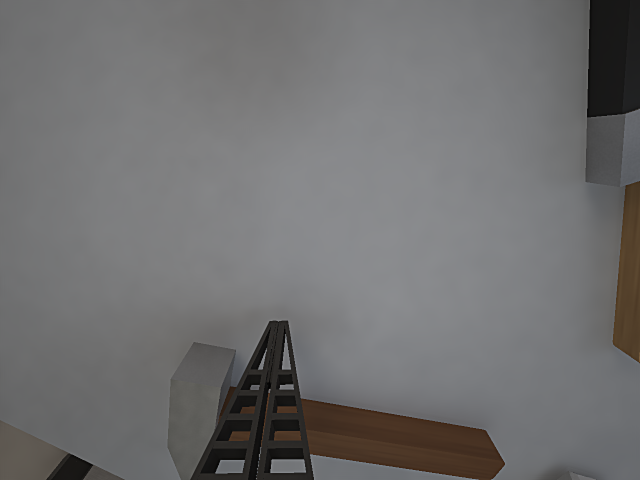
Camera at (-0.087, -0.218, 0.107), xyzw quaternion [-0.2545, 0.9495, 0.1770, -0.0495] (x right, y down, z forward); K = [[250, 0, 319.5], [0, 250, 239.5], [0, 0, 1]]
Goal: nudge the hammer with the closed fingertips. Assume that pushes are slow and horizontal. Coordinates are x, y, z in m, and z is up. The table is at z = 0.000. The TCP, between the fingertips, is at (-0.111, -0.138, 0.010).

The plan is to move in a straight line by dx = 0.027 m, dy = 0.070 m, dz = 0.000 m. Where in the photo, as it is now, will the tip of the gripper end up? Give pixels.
(178, 394)

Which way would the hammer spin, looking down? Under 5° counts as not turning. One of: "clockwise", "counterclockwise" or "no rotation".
counterclockwise
